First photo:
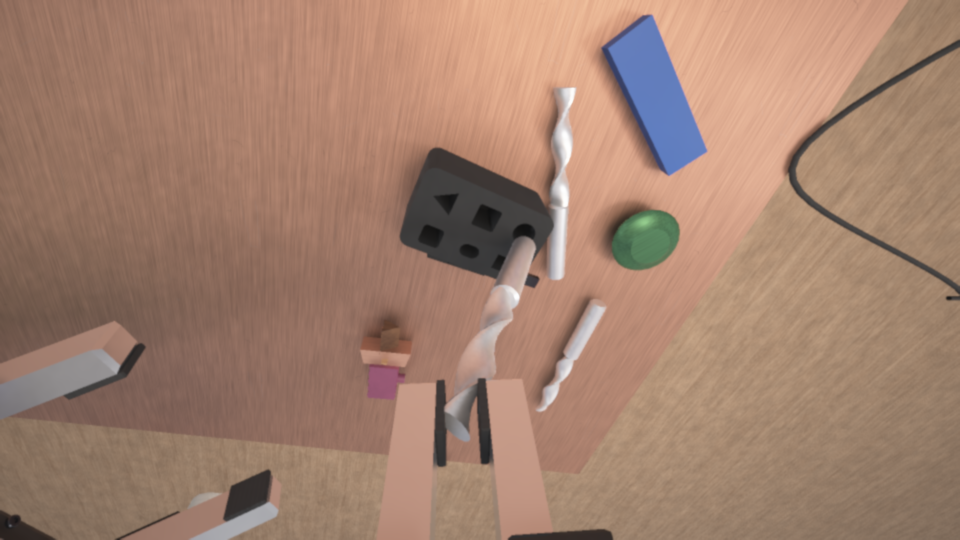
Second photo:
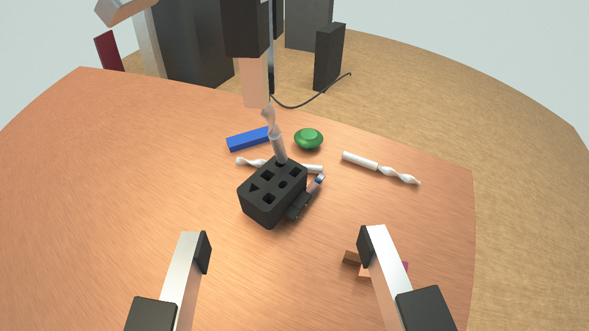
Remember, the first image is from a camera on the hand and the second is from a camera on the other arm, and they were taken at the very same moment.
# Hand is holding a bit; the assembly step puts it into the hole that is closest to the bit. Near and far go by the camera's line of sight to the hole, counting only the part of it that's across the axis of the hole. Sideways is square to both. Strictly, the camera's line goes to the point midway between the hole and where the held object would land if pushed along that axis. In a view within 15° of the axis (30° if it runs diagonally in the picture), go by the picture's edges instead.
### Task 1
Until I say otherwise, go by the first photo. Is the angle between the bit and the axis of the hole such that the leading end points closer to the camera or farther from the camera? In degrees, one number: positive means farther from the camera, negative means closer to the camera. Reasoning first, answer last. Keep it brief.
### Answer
Leading end at (524, 246)
50 mm back along its center line: (505, 293)
If it were straight, that would be at (542, 301)
The difference has a component of 15.0 px closer to the camera
At about 1.85 px/mm, that's 15.0 / 1.85 = 8.1 mm
Its rear end leans asin(8.1 / 50) = 9° that way, so its leading end points farther from the camera
=> +9
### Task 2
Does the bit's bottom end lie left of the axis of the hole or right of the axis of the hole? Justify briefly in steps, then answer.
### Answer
Leading end at (524, 246), hole at (523, 234)
Gap along the axis ≈ 8.3 mm
Pushed straight in, it lands at (521, 239)
Its miss has a component of 3.7 px left
Scale that way ≈ 1.81 px/mm
Offset = 3.7 / 1.81 = 2.0 mm
=> left
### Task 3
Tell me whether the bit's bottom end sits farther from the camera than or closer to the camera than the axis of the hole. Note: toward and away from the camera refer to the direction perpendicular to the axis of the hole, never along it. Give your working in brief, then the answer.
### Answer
The first photo: leading end at (524, 246), hole at (523, 234)
The second photo: leading end at (282, 159), hole at (280, 163)
Let g be the gap along the axis, d the offset away from the first photo's camera, and s the offset to the right in the first photo
s ≈ -2.0 mm
In the first photo it looks 6.3 mm out along the axis: 0.48 g + 0.88 d + 0.01 s = 6.3
In the second photo it looks 4.4 mm out along the axis: 0.69 g + 0.06 d + 0.72 s = 4.4
Solving: g = 8.2 mm, d = 2.7 mm
=> farther
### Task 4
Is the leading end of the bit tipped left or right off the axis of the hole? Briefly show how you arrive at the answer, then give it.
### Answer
Leading end at (524, 246)
50 mm back along its center line: (505, 293)
If it were straight, that would be at (542, 301)
The difference has a component of 32.1 px left
At about 2.32 px/mm, that's 32.1 / 2.32 = 13.8 mm
Its rear end leans asin(13.8 / 50) = 16° that way, so its leading end points right
=> right
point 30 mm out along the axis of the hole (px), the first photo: (533, 261)
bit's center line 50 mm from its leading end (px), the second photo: (275, 136)
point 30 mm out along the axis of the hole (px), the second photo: (279, 144)
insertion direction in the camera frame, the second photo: [-0.01, 0.68, 0.73]
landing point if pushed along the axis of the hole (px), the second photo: (282, 164)
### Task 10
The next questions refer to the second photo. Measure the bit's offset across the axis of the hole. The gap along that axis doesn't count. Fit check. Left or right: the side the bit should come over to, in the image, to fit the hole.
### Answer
Left
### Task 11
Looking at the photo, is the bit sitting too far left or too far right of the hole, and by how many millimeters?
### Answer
Too far right, 2.8 mm
